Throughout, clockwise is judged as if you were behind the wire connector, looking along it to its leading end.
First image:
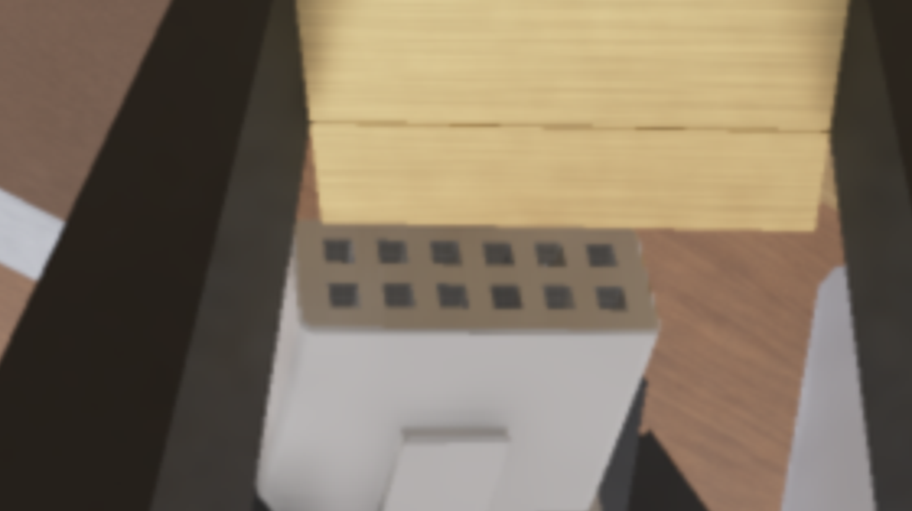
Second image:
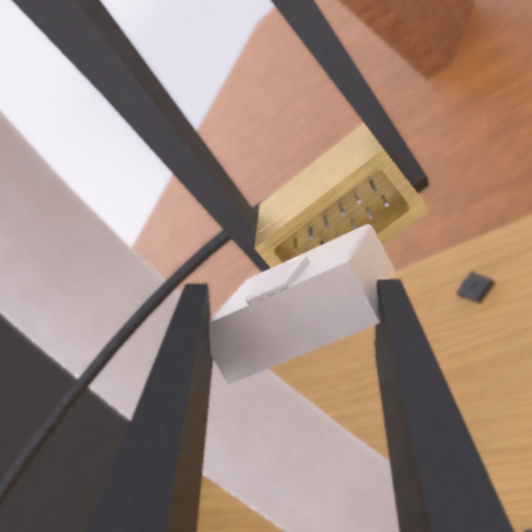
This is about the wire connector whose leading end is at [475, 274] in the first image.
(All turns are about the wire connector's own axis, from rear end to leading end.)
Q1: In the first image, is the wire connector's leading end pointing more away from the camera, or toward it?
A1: toward
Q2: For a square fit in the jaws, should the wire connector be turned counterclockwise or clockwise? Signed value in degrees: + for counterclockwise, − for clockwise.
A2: -28
